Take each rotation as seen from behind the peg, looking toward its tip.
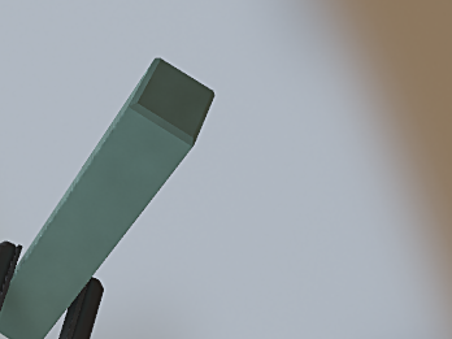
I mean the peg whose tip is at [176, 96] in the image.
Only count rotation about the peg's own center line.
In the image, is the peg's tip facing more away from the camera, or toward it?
Toward
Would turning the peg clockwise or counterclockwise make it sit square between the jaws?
Clockwise
